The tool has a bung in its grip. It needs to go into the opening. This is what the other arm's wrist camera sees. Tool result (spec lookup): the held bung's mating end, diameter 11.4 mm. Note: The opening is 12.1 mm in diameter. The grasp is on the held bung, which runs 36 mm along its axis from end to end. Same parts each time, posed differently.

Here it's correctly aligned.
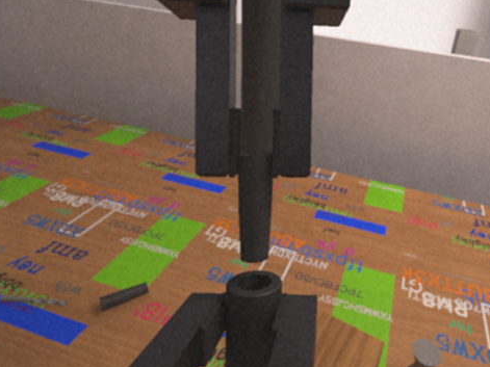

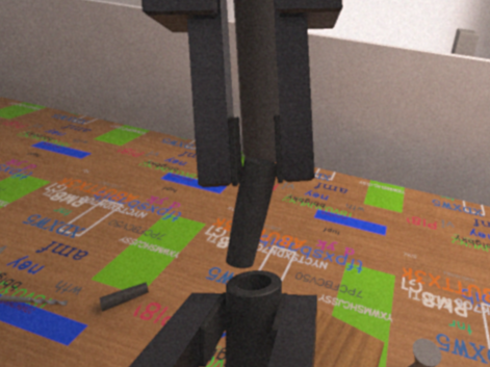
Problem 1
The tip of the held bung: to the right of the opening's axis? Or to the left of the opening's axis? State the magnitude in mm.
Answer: left, 5.0 mm
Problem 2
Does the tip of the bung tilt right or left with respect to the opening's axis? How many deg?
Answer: left, 11°
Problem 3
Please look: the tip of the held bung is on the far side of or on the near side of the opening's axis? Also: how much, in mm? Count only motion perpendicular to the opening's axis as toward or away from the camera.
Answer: far side, 1.6 mm
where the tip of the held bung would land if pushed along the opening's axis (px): [239, 280]

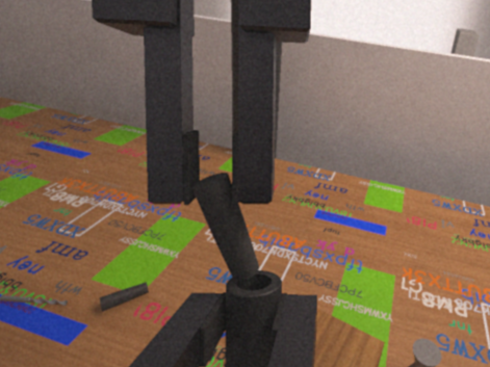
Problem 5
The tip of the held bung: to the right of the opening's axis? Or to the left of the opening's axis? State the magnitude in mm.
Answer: left, 2.9 mm
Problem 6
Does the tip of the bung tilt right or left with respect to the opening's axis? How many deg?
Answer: right, 19°
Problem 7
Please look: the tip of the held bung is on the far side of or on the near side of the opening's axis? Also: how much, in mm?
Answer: far side, 2.9 mm
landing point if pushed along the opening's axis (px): [246, 278]

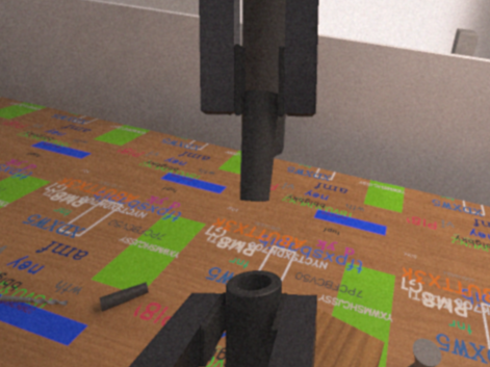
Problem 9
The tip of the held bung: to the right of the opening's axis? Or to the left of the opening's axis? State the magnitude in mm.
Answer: left, 0.3 mm
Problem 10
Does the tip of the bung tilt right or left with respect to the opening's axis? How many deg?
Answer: left, 3°
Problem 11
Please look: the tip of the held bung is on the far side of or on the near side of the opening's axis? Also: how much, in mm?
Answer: near side, 3.8 mm
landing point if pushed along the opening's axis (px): [253, 287]

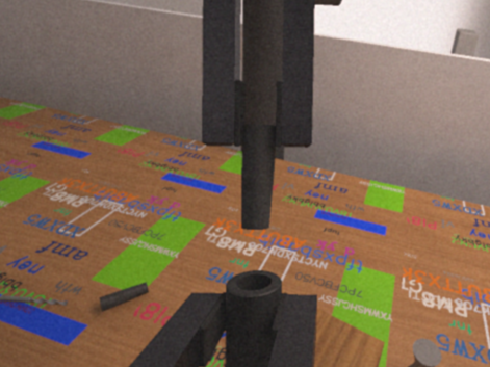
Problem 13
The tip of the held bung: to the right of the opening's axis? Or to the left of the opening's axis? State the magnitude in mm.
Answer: right, 0.1 mm
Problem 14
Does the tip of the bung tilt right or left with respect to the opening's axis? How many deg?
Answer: left, 2°
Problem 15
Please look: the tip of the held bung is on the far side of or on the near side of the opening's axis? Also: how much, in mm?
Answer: far side, 2.1 mm
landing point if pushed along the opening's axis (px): [254, 279]

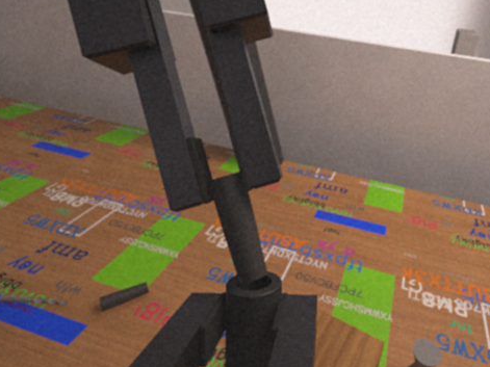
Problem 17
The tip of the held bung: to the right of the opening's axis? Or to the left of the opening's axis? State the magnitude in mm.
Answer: left, 0.3 mm
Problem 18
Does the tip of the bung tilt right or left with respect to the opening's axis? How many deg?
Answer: right, 16°
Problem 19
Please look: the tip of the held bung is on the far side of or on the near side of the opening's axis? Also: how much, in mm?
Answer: near side, 1.5 mm
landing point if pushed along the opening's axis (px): [253, 284]

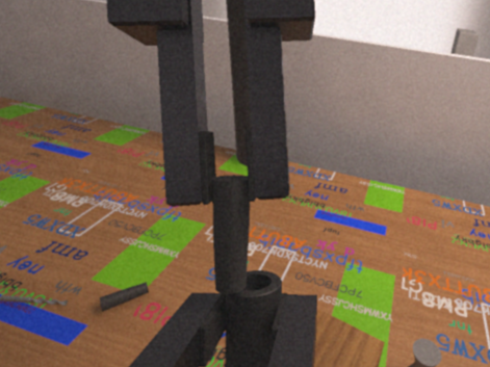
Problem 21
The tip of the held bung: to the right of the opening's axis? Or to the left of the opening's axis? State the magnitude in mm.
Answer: left, 7.7 mm
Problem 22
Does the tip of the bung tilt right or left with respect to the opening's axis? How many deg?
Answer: 0°
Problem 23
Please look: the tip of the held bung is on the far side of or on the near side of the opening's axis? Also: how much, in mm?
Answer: near side, 5.0 mm
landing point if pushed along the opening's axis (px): [230, 290]

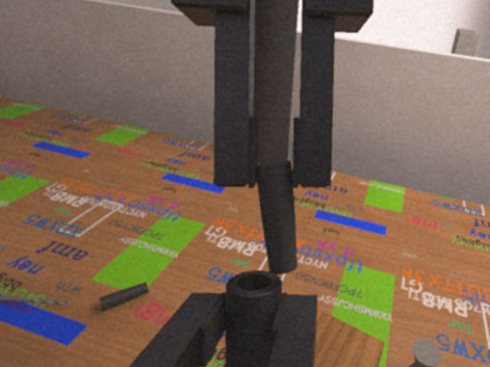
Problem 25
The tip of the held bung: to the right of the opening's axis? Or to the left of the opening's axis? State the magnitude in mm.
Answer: right, 9.8 mm
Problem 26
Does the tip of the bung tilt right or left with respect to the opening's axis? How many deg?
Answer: right, 6°
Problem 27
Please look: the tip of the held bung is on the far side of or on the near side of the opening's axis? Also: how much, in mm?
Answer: near side, 3.8 mm
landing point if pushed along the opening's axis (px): [283, 285]
